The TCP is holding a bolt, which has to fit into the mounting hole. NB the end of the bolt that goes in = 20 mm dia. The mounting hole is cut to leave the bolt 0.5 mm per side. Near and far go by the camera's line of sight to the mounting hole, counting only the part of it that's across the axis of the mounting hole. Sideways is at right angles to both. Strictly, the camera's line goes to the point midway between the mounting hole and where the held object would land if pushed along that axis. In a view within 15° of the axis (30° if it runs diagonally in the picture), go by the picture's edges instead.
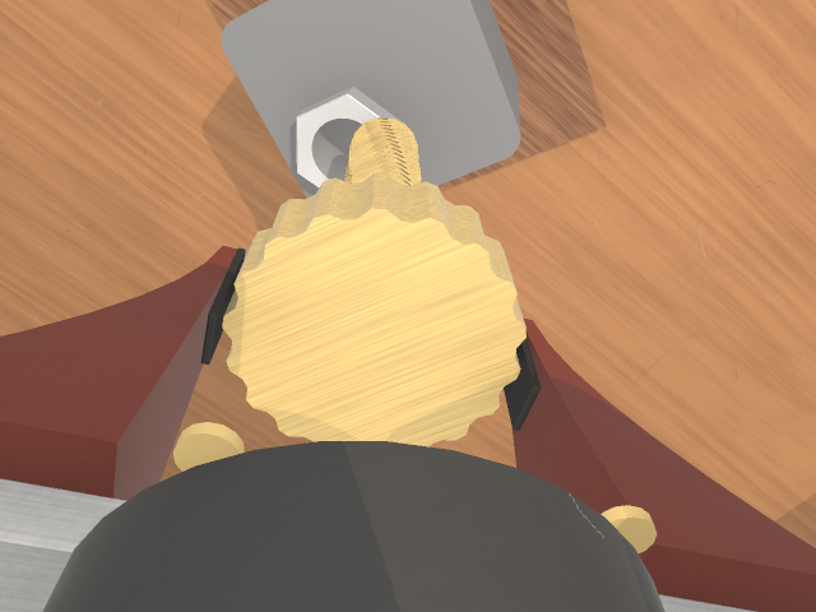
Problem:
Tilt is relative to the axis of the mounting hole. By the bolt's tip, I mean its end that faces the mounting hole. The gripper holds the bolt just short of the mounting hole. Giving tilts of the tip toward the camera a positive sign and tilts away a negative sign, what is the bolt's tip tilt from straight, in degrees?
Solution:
-5°
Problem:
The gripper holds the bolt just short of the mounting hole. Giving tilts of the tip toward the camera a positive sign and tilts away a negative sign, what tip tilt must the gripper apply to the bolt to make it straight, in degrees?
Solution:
+5°
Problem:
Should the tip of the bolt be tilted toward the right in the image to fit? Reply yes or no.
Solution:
yes
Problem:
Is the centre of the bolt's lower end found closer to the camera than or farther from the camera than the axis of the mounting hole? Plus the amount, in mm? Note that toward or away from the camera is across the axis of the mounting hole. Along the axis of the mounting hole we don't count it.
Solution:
10.0 mm closer
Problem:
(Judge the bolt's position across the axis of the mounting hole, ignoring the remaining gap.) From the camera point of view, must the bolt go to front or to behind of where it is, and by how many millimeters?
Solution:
To behind, 10.0 mm
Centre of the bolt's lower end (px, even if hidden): (384, 149)
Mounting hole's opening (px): (345, 152)
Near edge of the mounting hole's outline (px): (360, 123)
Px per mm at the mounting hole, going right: 3.3
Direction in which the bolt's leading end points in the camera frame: [-0.02, -0.52, 0.85]
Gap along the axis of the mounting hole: 7.5 mm
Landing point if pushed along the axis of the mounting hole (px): (388, 141)
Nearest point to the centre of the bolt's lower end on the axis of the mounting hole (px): (340, 161)
